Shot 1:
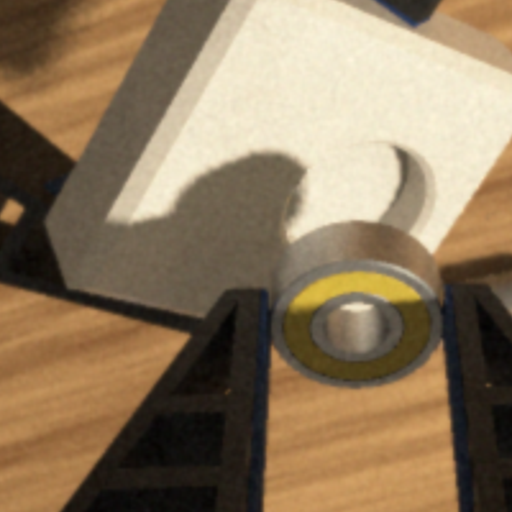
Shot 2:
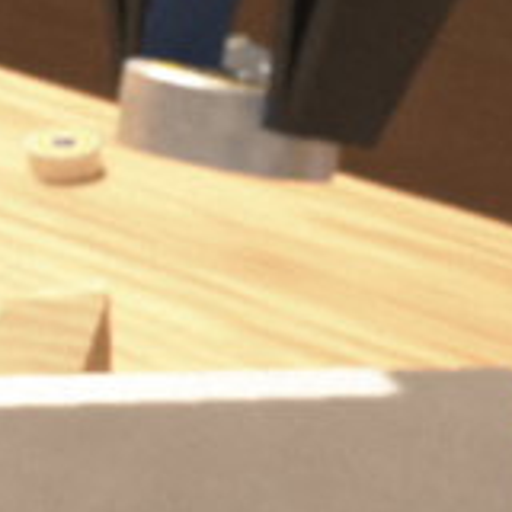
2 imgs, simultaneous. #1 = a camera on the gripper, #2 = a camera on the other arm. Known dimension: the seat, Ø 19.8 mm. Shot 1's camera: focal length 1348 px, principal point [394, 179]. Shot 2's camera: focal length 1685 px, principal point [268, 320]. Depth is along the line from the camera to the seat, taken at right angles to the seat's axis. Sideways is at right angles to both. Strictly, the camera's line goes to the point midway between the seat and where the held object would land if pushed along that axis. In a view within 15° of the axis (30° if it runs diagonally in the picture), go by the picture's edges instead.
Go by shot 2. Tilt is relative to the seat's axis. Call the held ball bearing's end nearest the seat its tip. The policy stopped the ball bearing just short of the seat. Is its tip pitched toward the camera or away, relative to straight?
Its tip is pitched away from the camera.
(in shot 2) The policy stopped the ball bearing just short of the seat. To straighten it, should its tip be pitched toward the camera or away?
Its tip should be pitched toward the camera.
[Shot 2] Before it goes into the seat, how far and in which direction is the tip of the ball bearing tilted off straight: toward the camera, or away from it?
17.1° away from the camera
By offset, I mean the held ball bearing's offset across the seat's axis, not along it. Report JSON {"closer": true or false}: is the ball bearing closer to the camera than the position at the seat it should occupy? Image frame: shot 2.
{"closer": true}
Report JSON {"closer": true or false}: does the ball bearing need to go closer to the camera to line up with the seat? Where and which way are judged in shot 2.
{"closer": false}
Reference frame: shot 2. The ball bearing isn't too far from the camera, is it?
No, it isn't.
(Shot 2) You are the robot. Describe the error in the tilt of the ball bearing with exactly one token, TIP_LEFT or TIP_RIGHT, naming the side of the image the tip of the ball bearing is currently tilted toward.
TIP_LEFT
